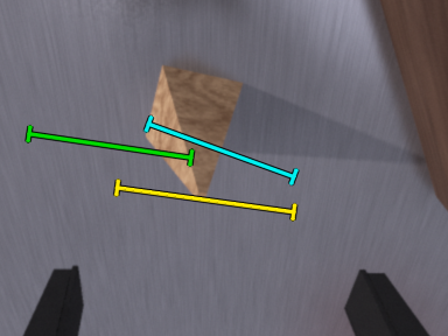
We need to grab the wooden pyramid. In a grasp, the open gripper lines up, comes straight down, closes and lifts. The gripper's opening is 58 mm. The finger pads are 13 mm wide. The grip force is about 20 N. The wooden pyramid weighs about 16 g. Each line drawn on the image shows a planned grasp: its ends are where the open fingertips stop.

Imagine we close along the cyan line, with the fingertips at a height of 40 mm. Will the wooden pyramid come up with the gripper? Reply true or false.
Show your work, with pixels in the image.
Open fingertips: (148, 123) and (293, 176)
Way in: clear.
The fingers overlap it by 20 mm from their tips.
Width at the pads: 13 mm
Once gripped, the pads press on it about 15° from head-on.
Weight: about 16 g
Center of mass: (194, 129), 4 mm horizontally from the middle of where it's gripped
The pads can hold that.
Answer: true
